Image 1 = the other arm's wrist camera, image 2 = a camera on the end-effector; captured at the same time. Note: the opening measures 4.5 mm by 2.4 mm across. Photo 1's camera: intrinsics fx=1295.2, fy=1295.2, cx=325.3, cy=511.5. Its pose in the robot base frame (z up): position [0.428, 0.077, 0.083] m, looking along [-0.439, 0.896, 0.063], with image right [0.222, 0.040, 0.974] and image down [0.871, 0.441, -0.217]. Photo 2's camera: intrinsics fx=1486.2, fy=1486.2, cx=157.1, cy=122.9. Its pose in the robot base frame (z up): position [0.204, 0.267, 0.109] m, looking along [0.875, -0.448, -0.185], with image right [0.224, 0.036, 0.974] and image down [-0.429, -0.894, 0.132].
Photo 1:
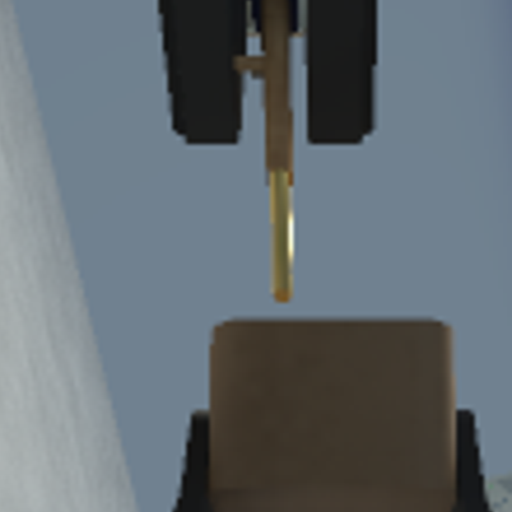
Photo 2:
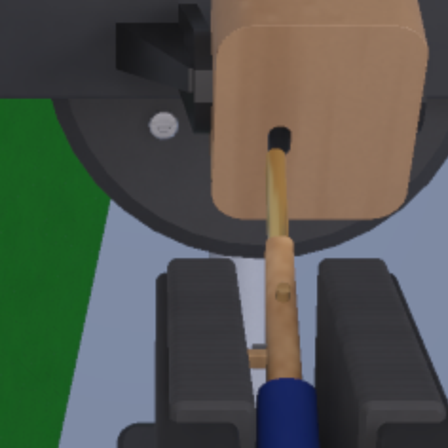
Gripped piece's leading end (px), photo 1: [282, 295]
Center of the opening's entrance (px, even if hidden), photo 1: [292, 360]
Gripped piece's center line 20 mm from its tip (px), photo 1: [278, 121]
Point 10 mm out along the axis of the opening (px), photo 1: [293, 267]
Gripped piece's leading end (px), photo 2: [275, 161]
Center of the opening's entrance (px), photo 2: [279, 141]
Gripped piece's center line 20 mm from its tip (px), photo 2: [280, 303]
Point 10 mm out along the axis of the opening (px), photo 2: [284, 202]
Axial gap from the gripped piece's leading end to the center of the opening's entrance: 8.9 mm
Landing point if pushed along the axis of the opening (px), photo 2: [270, 107]
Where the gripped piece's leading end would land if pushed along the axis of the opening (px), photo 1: [282, 375]
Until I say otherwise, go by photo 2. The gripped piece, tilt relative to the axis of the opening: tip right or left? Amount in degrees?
2° right
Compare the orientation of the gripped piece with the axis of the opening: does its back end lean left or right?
Left
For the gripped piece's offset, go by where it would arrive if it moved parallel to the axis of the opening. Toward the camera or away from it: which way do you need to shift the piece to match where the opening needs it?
Away
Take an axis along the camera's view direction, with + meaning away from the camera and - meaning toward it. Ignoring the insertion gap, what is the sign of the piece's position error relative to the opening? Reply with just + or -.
-
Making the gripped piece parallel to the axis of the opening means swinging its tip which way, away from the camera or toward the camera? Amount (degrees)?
1° away
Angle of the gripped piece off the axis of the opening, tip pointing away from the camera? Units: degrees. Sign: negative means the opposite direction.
-1
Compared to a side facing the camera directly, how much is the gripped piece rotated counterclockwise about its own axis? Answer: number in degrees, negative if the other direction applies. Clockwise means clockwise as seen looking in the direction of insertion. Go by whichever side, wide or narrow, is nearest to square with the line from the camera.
-5
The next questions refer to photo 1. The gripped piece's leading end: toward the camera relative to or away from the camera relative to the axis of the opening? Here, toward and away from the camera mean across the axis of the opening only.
Away
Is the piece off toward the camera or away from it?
away
